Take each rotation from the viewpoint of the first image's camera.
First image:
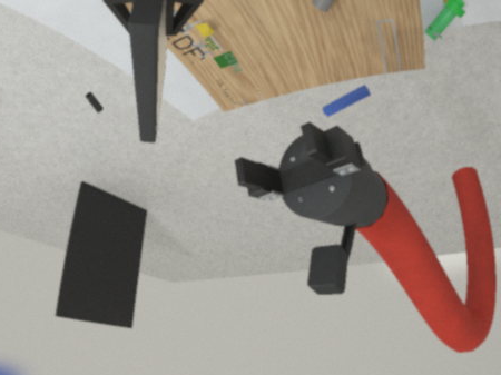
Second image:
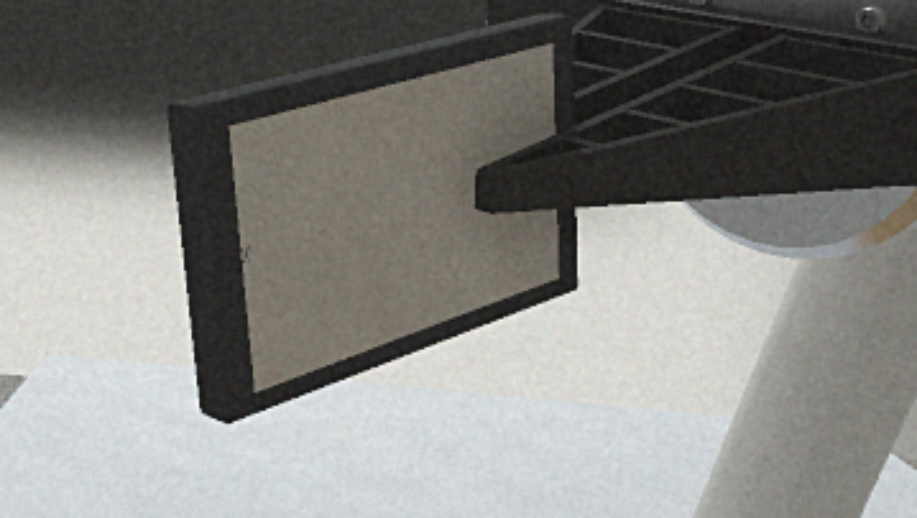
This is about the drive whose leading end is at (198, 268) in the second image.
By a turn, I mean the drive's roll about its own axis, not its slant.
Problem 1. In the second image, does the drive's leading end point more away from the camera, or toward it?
toward

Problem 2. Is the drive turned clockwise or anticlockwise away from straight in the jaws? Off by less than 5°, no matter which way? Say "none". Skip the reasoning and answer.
clockwise

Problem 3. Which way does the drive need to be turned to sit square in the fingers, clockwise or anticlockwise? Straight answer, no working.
anticlockwise
